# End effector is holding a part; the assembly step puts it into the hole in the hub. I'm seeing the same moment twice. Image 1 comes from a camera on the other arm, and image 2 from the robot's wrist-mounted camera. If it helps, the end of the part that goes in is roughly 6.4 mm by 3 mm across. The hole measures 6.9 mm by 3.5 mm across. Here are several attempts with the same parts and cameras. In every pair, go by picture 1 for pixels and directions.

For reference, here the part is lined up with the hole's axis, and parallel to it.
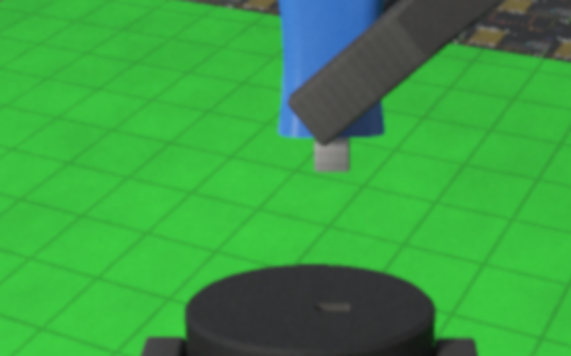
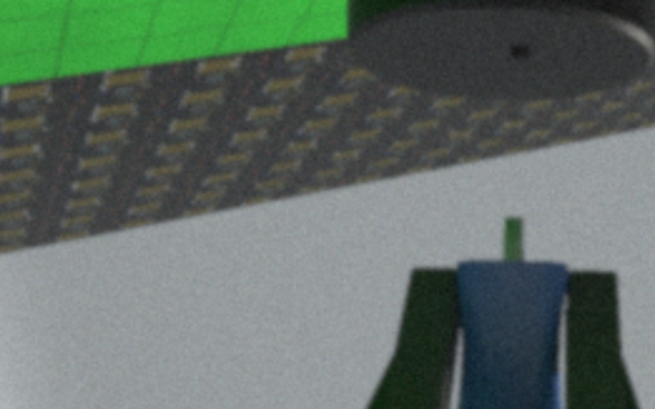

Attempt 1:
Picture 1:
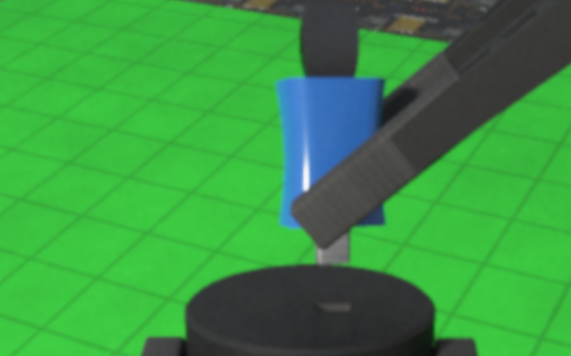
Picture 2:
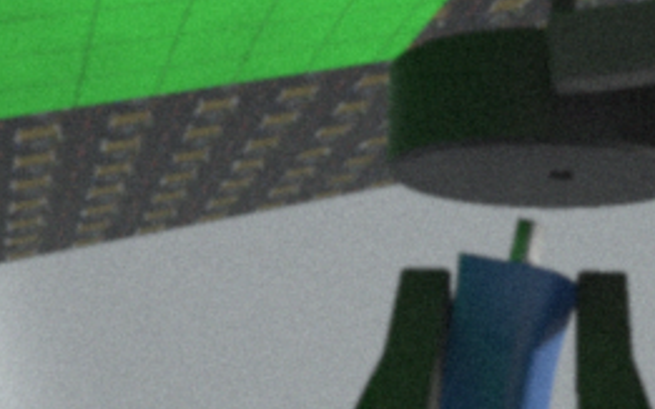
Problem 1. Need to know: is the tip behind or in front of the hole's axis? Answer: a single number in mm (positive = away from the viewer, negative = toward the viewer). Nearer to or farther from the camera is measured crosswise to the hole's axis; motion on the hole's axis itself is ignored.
4

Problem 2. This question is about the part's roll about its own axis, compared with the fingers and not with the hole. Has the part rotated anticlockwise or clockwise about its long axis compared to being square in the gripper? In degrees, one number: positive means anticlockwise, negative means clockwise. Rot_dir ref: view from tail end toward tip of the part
16

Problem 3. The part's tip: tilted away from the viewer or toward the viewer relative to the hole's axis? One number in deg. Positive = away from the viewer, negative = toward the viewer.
-12
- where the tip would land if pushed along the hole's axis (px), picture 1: [332, 299]

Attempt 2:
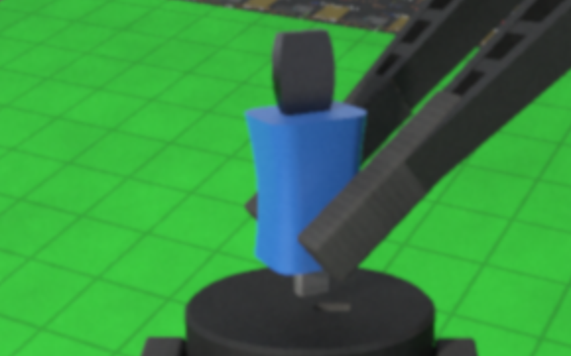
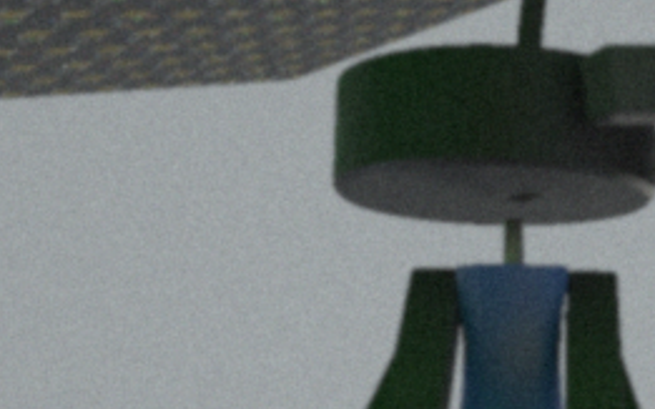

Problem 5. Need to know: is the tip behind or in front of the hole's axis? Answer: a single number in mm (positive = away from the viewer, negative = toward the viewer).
0

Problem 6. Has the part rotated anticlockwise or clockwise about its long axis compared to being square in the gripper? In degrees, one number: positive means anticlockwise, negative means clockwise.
0

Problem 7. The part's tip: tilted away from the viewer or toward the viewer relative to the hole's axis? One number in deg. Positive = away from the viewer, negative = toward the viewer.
2
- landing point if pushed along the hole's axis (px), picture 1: [312, 307]

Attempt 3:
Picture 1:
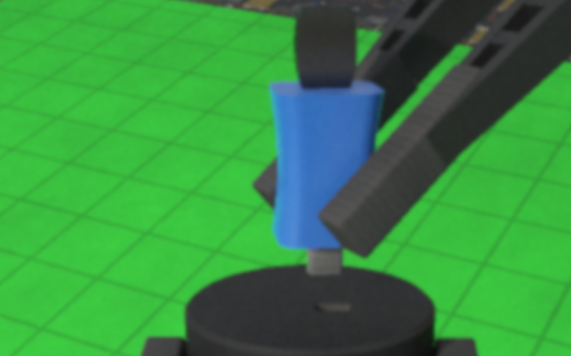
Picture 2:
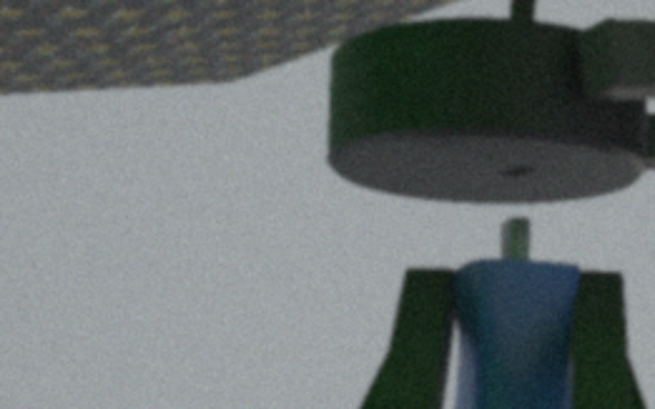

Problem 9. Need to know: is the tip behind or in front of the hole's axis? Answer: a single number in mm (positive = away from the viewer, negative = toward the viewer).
-1

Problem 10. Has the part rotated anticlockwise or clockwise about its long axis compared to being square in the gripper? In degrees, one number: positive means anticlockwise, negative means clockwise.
-20

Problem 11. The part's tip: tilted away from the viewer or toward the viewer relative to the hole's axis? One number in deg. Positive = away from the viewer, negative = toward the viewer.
0
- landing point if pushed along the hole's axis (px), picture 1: [325, 308]

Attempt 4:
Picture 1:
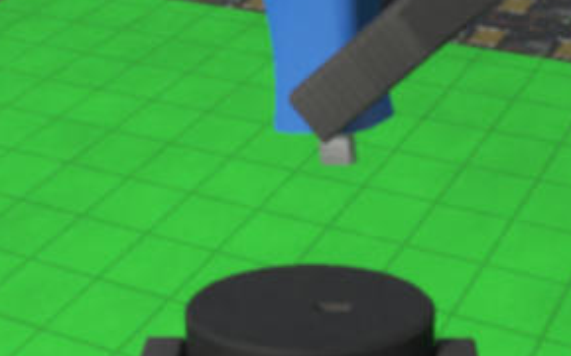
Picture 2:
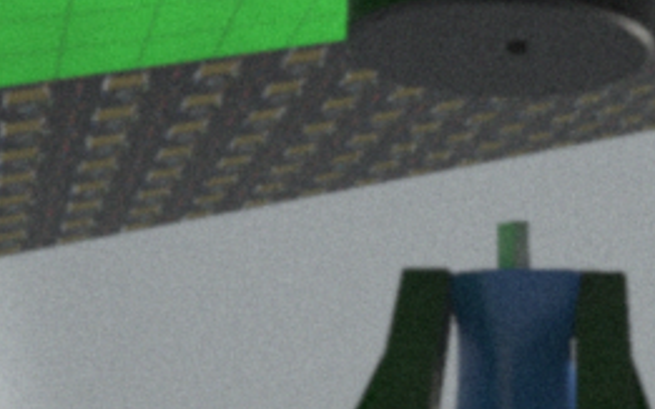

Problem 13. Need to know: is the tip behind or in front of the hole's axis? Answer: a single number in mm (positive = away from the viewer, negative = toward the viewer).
0

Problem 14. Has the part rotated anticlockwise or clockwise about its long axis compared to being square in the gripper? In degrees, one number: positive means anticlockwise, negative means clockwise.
-27

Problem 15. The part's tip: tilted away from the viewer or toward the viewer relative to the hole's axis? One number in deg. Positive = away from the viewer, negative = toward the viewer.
2
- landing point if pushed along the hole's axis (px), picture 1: [338, 307]

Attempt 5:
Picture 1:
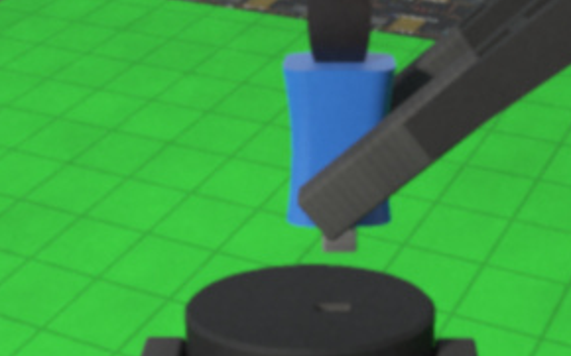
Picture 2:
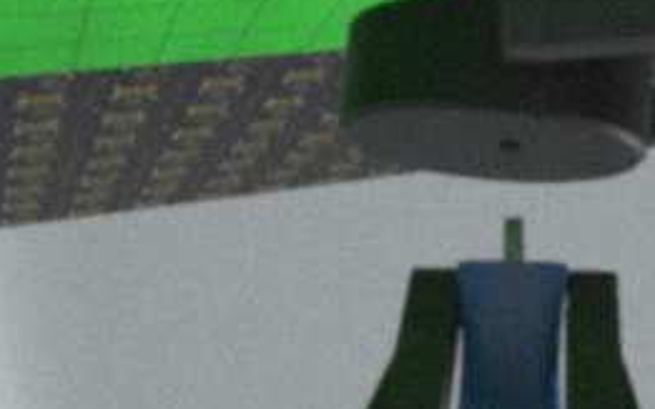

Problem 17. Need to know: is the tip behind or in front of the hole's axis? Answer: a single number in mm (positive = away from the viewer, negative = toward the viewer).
-2

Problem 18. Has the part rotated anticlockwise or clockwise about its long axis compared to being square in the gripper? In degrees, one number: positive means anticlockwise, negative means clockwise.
0

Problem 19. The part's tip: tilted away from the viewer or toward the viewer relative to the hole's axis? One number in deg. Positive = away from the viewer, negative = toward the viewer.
4
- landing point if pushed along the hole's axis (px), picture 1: [339, 310]
